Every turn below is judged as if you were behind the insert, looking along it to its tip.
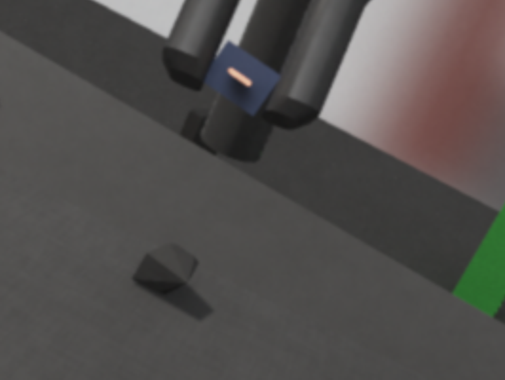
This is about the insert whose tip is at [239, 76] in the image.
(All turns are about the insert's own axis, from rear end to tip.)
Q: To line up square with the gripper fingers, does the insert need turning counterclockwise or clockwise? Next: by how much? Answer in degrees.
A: clockwise, 11°
